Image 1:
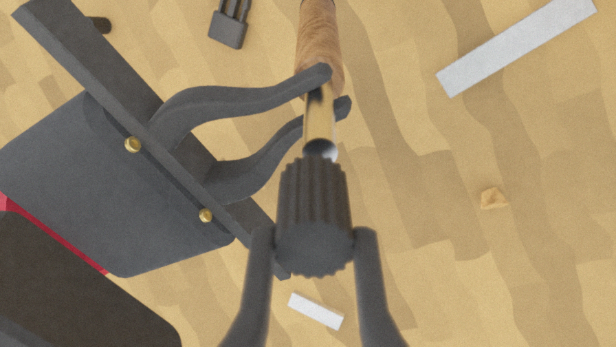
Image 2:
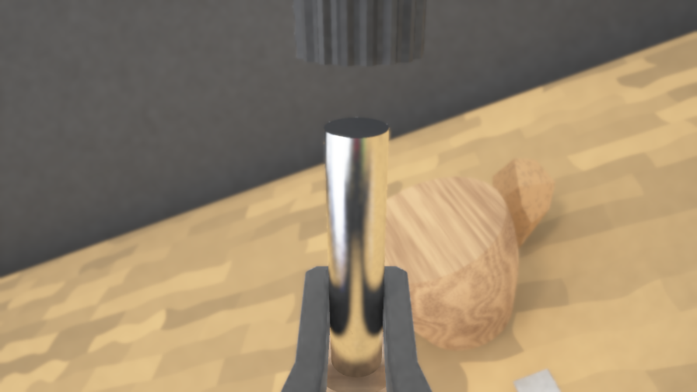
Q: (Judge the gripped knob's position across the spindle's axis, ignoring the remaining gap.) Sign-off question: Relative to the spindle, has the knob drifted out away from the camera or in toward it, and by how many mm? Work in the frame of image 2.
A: In toward the camera, 2.0 mm

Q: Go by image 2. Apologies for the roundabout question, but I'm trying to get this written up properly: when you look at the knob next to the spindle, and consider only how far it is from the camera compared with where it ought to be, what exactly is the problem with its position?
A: It's too close to the camera
